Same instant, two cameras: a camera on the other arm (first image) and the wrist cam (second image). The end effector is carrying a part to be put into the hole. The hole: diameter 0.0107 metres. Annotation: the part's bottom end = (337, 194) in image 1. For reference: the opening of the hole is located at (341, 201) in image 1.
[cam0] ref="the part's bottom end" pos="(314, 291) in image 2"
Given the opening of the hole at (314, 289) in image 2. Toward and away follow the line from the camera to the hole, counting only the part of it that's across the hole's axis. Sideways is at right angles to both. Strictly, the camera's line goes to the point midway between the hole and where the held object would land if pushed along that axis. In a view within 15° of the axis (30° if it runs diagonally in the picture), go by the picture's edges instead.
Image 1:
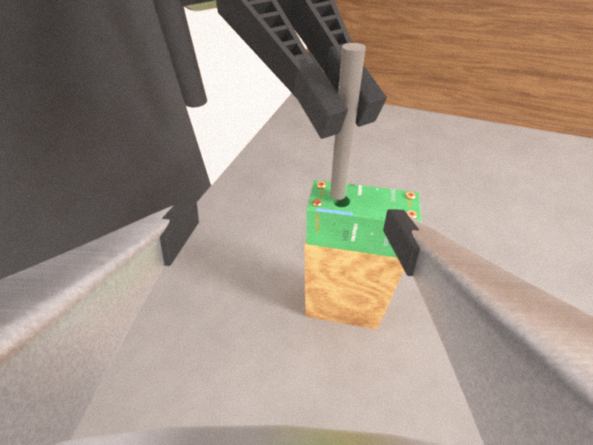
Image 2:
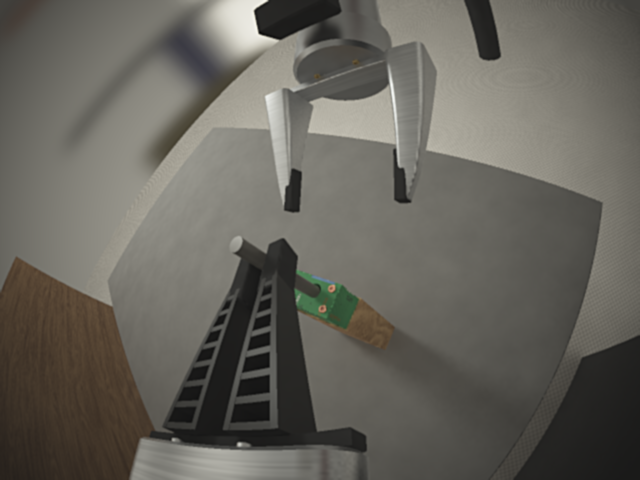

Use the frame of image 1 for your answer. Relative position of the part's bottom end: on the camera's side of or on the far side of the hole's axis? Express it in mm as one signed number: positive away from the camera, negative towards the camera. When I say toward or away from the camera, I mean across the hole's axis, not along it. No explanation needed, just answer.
2.0
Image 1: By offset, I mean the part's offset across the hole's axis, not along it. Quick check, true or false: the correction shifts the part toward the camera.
True
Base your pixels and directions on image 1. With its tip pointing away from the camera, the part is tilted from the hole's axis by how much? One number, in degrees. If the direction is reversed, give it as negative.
-2
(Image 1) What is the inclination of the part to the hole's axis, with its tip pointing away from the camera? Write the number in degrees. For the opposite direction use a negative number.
-2
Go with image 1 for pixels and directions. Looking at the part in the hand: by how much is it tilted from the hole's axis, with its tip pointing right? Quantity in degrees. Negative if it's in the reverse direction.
0
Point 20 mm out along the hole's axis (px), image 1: (344, 175)
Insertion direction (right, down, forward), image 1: [0.03, 0.66, 0.76]
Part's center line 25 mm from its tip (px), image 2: (295, 280)
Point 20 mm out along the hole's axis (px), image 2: (300, 280)
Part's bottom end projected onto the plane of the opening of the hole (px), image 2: (316, 293)
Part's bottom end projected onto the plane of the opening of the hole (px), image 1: (337, 198)
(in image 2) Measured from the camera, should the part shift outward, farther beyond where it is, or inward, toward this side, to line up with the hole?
Outward
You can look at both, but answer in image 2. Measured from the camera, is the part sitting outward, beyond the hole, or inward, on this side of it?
Inward
